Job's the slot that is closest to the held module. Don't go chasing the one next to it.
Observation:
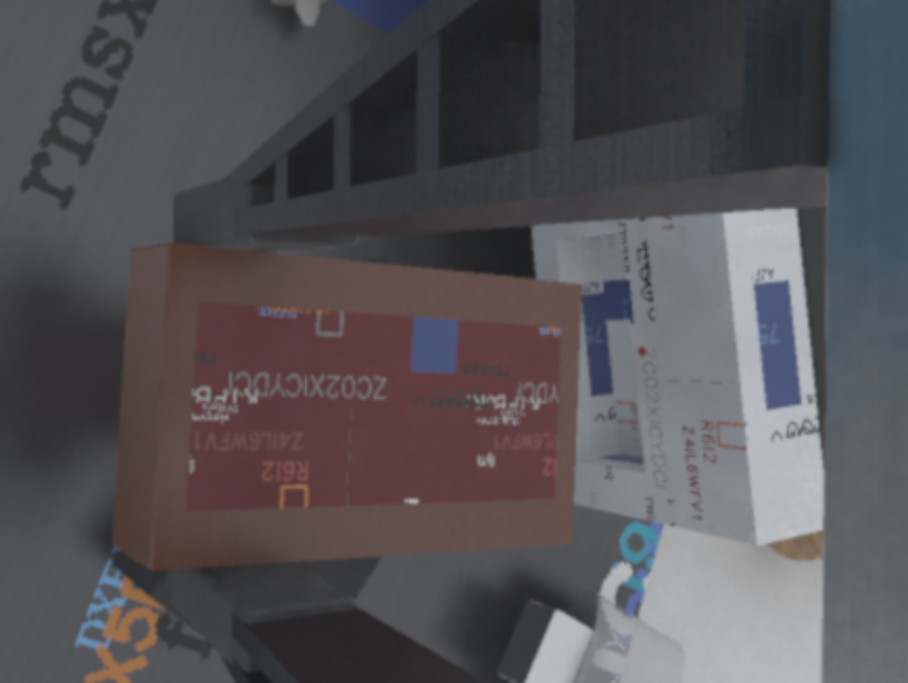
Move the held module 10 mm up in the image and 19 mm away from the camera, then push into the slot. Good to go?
No. Tilt the held module's rear end 7.5° down in the image and 6.7° away from the camera, pivoting on its leading end. Then make that move, and push it straight in.

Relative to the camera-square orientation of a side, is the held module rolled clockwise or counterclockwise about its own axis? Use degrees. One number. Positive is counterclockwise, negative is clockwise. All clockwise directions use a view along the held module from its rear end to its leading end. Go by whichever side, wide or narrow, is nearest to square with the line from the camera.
-4.3

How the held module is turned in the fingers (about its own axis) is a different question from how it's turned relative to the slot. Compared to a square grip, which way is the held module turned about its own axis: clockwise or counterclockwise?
counterclockwise

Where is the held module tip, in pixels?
(545, 408)

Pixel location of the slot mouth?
(598, 350)

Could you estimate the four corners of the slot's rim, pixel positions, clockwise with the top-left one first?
(555, 239), (621, 230), (645, 472), (577, 461)

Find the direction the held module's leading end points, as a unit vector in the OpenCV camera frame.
[0.89, 0.07, 0.45]

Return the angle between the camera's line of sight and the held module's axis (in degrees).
45.5°

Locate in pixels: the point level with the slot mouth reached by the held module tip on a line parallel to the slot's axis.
(673, 389)
